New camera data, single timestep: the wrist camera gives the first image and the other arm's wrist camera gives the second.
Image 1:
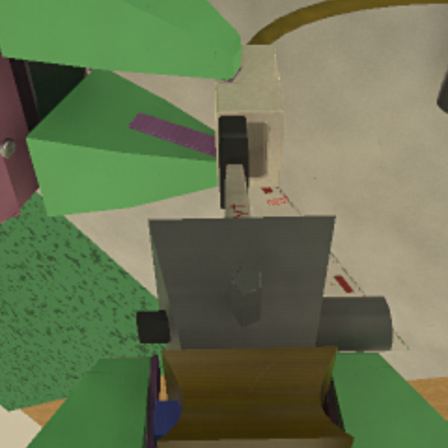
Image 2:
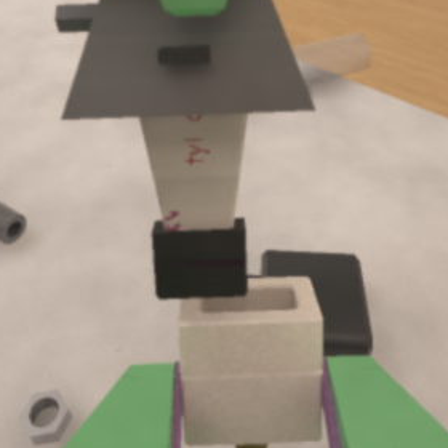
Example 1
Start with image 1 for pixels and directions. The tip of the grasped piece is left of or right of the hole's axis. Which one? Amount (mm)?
left, 3.6 mm

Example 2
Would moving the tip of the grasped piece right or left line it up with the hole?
right
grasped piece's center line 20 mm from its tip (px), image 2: (196, 174)
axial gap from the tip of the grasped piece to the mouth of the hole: 4.2 mm

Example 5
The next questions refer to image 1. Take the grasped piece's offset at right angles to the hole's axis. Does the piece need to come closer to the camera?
No.

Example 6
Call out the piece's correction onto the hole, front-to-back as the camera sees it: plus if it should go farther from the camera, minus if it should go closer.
+7.9 mm
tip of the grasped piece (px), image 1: (231, 141)
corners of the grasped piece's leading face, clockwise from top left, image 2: (161, 283), (244, 280), (245, 296), (157, 299)
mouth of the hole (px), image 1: (249, 152)

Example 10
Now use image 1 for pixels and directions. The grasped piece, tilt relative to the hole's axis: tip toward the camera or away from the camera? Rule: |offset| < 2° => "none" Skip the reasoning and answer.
none

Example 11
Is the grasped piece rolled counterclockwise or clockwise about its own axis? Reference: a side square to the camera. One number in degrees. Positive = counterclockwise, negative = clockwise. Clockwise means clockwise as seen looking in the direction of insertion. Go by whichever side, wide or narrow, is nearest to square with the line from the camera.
-3
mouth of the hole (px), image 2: (247, 298)
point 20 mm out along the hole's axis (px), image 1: (256, 227)
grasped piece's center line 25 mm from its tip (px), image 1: (238, 243)
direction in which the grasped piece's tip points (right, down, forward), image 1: [-0.01, -0.63, 0.78]
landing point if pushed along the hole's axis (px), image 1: (230, 127)
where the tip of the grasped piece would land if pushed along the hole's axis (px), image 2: (203, 312)
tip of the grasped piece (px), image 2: (202, 289)
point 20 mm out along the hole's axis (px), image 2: (244, 188)
